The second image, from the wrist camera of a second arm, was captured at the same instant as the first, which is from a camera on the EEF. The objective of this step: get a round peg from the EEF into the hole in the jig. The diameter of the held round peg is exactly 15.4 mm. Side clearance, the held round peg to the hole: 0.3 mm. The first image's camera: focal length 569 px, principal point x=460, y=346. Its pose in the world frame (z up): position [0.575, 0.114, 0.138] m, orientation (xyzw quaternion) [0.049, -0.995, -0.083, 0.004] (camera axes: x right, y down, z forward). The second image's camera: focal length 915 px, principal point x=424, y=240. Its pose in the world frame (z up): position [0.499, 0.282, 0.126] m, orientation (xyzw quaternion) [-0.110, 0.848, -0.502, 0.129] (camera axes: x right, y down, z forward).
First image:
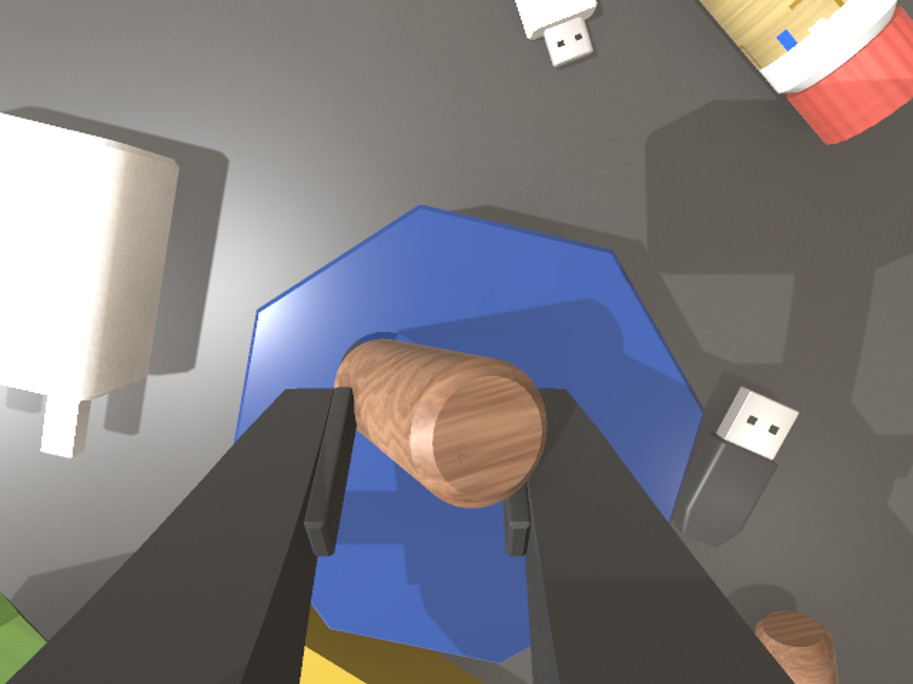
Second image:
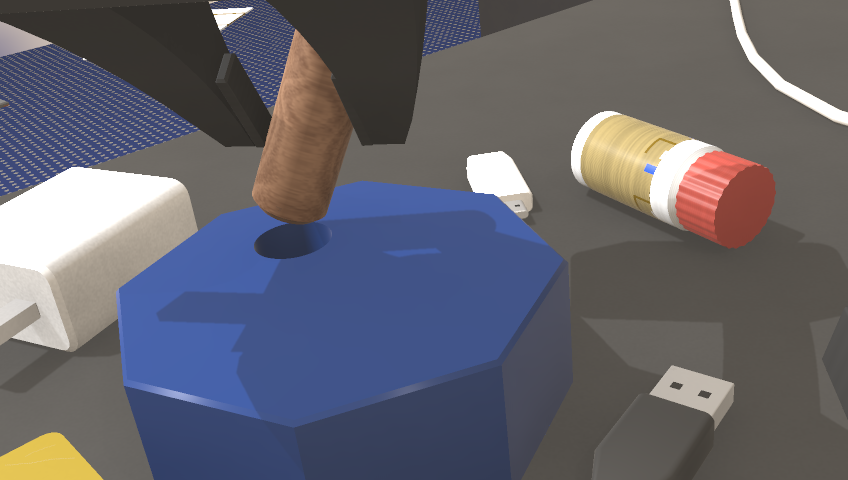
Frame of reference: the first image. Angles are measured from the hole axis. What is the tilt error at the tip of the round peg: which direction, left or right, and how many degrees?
Left, 24°
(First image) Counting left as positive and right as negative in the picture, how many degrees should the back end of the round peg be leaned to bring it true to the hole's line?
24°
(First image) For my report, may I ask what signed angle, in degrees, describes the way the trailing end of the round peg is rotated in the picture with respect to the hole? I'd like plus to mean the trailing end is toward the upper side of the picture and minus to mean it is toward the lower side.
+5°
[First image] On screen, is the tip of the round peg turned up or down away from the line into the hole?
down
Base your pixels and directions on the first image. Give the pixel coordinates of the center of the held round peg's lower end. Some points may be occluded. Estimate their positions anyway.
x=380, y=385
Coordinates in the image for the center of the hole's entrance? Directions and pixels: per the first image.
x=384, y=377
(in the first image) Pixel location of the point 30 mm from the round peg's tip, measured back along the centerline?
x=453, y=420
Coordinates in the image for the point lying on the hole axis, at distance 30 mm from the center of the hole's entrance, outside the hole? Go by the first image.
x=352, y=432
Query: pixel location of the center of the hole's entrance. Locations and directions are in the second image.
x=293, y=239
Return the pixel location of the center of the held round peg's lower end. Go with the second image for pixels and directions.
x=287, y=208
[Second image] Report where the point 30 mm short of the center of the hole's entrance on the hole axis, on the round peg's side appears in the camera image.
x=265, y=100
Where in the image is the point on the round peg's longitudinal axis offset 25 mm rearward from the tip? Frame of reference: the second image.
x=320, y=95
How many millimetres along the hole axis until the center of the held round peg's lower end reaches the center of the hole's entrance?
7 mm
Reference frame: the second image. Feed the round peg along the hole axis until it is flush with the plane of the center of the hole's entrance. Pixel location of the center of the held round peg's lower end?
x=294, y=239
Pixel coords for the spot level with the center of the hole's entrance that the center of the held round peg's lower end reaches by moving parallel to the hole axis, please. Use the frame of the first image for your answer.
x=385, y=376
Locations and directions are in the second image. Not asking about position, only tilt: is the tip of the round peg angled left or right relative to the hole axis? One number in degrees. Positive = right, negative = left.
-24
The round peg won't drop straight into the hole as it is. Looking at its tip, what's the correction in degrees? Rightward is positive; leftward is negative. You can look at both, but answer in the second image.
+24°
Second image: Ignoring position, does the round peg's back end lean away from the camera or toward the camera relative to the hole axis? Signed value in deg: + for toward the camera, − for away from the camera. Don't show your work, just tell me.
6
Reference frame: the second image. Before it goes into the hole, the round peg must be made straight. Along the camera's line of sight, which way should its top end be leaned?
Away from the camera
